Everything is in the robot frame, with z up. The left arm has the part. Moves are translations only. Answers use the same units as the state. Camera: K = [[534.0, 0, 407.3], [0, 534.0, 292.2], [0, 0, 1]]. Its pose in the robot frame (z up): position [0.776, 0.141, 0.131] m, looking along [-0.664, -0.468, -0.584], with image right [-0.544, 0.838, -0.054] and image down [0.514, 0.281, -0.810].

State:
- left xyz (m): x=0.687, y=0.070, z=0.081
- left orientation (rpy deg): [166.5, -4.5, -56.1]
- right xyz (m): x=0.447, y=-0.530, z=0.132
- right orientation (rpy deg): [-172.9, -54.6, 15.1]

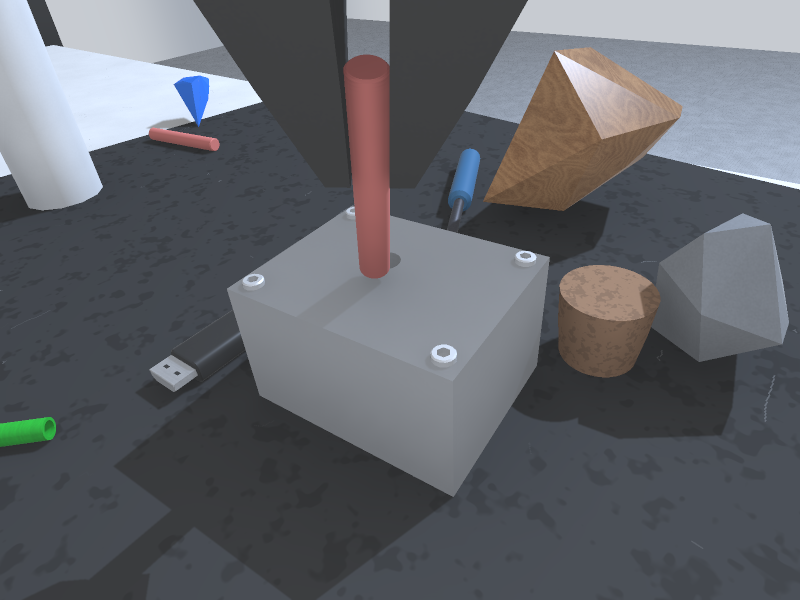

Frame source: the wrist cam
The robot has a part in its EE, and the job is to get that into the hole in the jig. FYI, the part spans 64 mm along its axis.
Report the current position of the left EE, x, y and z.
x=0.687, y=0.070, z=0.081
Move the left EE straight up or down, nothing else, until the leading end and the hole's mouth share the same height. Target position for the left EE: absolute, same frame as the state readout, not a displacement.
x=0.687, y=0.070, z=0.078
